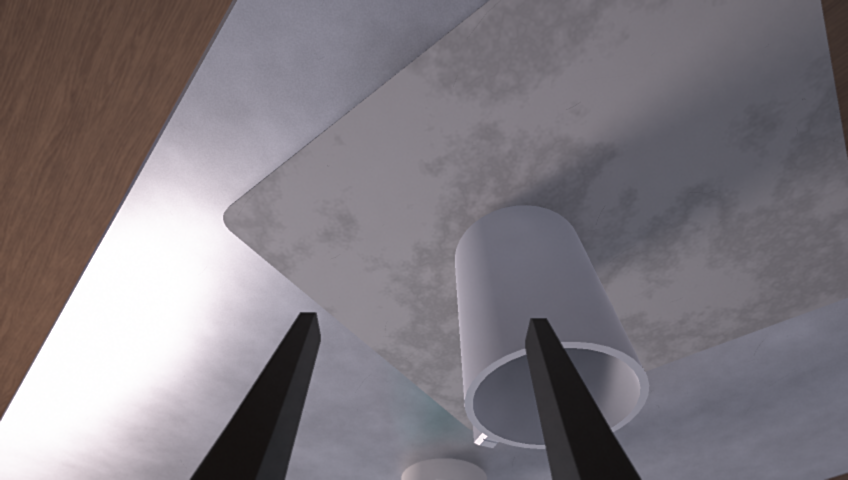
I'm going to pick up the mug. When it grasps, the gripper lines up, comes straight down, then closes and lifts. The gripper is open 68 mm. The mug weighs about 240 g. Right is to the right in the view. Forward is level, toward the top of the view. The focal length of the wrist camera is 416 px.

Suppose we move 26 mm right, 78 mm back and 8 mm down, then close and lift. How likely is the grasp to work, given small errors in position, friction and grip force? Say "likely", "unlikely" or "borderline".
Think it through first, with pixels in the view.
Open fingertips: [406, 432] and [558, 436]
Their height above the table: 105 mm
Way in: clear.
Between the pads: nothing. They close 5 mm short of it.
Answer: unlikely
